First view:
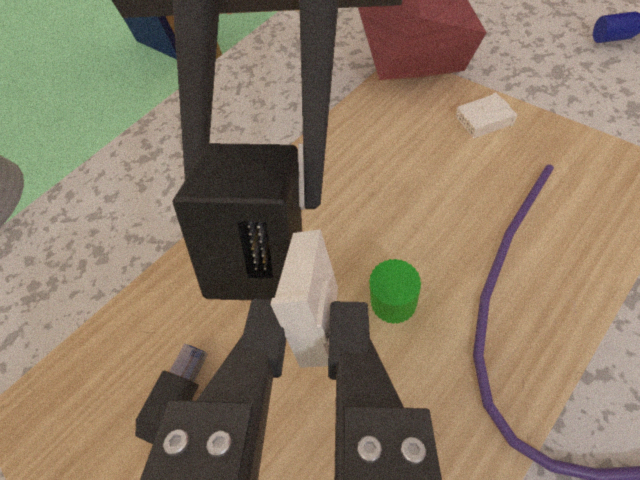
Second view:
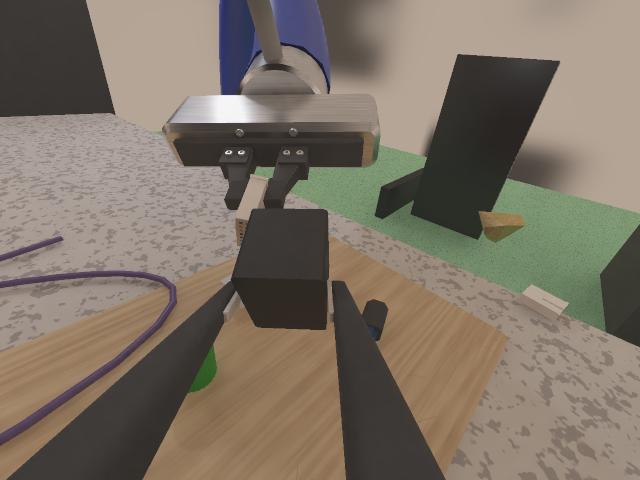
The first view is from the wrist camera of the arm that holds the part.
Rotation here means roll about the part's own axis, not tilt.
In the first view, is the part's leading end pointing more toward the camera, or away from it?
Away

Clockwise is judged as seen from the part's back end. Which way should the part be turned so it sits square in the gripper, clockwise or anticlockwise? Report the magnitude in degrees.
Clockwise, 13.5 degrees
